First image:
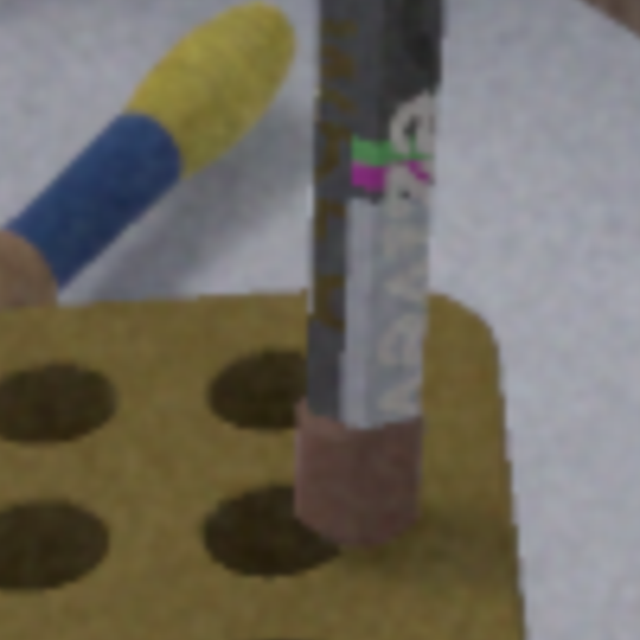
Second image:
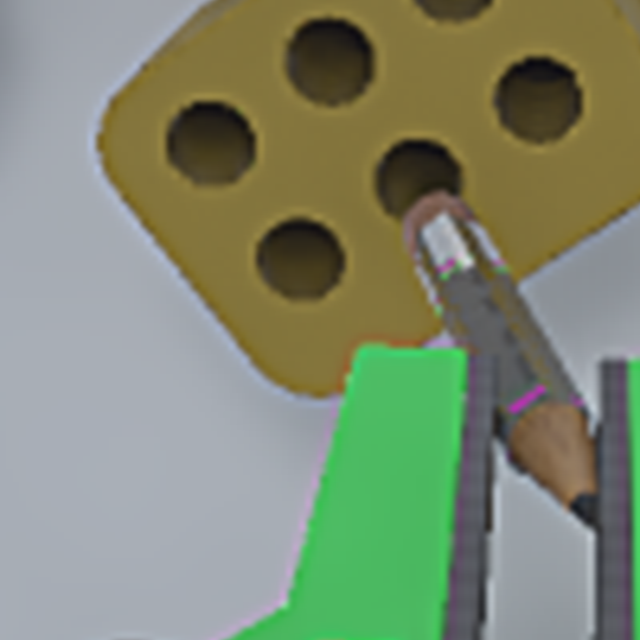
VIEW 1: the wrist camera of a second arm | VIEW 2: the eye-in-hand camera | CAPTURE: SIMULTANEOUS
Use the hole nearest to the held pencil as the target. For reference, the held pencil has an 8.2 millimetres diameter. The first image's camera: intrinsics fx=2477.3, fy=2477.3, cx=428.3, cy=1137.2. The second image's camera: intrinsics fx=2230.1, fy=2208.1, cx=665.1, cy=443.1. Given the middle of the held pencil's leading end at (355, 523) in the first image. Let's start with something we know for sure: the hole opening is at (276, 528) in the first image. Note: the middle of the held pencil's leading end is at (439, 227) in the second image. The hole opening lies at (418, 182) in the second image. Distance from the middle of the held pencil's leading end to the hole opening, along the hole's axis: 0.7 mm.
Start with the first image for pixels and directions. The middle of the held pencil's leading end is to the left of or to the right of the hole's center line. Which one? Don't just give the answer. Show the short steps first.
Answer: Leading end at (355, 523), hole at (276, 528)
Gap along the axis ≈ 0.7 mm
Pushed straight in, it lands at (356, 533)
Its miss has a component of 79.5 px right
Scale that way ≈ 15.21 px/mm
Offset = 79.5 / 15.21 = 5.2 mm
Final answer: Right
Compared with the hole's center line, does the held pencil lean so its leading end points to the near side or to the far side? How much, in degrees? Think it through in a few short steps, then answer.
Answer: Leading end at (355, 523)
30 mm back along its center line: (378, 47)
If it were straight, that would be at (319, 82)
The difference has a component of 39.8 px to the far side
At about 8.82 px/mm, that's 39.8 / 8.82 = 4.5 mm
Its rear end leans asin(4.5 / 30) = 9° that way, so its leading end points to the near side
Final answer: Near side, 9°
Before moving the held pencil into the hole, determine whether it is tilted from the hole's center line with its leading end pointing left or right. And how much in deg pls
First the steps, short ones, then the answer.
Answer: Leading end at (355, 523)
30 mm back along its center line: (378, 47)
If it were straight, that would be at (319, 82)
The difference has a component of 64.2 px right
At about 17.64 px/mm, that's 64.2 / 17.64 = 3.6 mm
Its rear end leans asin(3.6 / 30) = 7° that way, so its leading end points left
Final answer: Left, 7°
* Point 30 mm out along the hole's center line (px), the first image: (226, 91)
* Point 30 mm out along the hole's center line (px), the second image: (397, 257)
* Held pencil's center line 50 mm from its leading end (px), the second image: (516, 374)
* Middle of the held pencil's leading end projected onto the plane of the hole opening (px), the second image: (439, 225)
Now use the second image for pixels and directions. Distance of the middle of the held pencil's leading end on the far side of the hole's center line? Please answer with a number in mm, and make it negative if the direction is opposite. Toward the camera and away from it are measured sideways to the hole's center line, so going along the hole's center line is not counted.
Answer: 4.2
